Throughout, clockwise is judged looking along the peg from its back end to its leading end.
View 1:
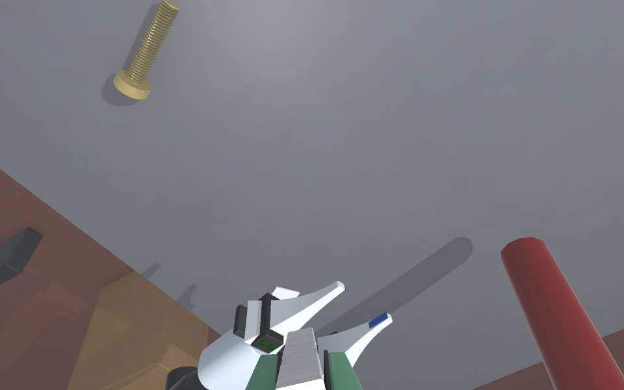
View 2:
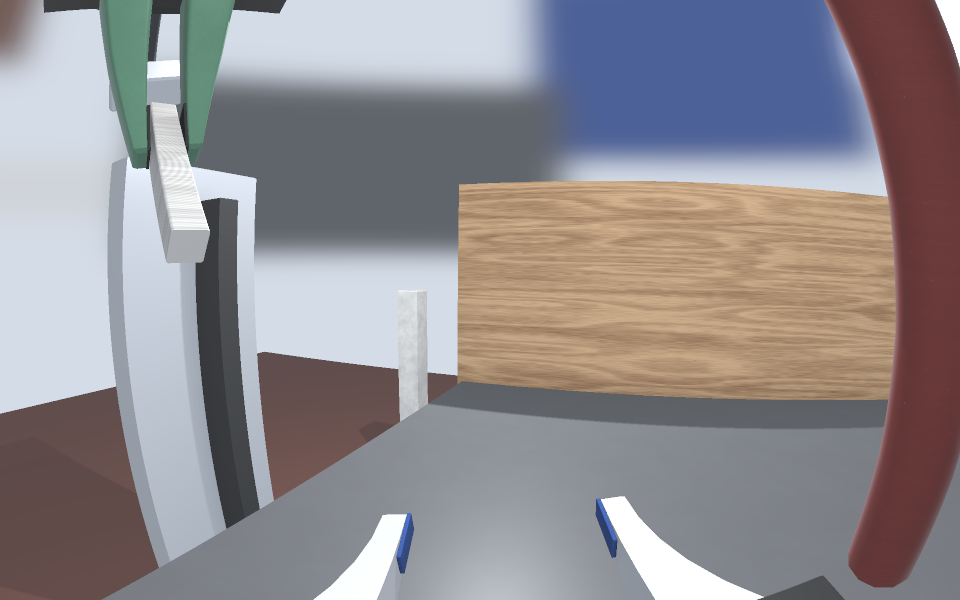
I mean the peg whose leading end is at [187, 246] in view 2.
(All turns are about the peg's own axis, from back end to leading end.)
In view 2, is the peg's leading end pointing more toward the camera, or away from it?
Toward
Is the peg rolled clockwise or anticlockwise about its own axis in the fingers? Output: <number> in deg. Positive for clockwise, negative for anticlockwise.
-10
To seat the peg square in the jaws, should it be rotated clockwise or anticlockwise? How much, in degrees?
10° clockwise
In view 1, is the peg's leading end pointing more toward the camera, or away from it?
Away
